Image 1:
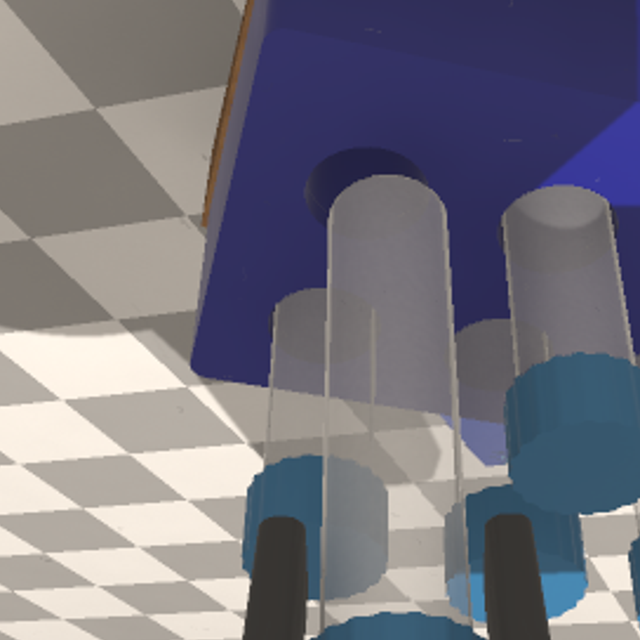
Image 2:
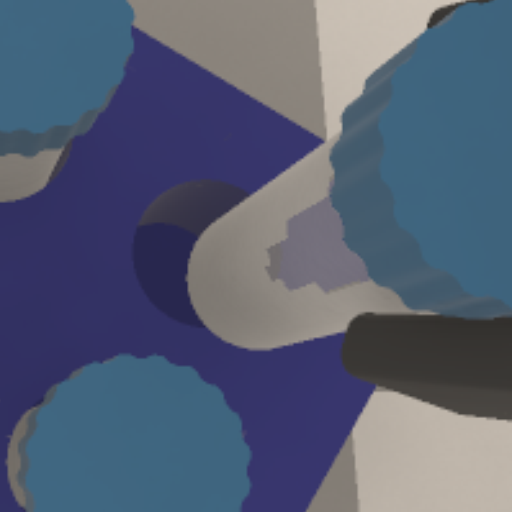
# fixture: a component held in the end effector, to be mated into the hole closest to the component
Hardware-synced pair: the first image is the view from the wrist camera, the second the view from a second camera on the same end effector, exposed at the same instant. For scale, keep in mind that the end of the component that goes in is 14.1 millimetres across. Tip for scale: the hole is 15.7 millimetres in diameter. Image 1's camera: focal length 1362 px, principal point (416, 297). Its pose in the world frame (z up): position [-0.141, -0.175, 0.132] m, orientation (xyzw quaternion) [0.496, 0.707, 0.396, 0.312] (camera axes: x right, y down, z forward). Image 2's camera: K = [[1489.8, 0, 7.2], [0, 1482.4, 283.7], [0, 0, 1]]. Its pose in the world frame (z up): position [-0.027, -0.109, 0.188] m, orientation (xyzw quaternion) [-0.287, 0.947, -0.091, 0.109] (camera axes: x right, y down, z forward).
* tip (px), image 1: (387, 214)
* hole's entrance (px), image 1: (367, 194)
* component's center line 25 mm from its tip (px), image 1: (391, 374)
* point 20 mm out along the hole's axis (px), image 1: (365, 311)
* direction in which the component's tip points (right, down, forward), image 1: [-0.03, -0.73, 0.69]
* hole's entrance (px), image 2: (207, 253)
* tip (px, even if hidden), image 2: (255, 279)
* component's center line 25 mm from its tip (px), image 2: (323, 248)
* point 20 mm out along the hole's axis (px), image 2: (249, 224)
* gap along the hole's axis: 8.0 mm
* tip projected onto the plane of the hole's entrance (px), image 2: (238, 288)
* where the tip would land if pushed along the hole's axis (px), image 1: (387, 169)

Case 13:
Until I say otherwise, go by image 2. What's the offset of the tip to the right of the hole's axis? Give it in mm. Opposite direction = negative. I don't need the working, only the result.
3.2

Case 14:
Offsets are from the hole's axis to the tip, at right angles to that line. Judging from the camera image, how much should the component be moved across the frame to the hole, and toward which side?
3.2 mm toward the left

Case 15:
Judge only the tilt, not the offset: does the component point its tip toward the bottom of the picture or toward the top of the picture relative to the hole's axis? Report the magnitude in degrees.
1 deg up

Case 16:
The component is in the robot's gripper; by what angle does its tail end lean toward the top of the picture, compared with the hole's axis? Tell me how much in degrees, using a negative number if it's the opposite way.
-1

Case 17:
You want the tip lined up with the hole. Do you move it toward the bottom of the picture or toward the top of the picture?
up

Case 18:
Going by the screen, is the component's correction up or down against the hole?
The correction is up on the screen.
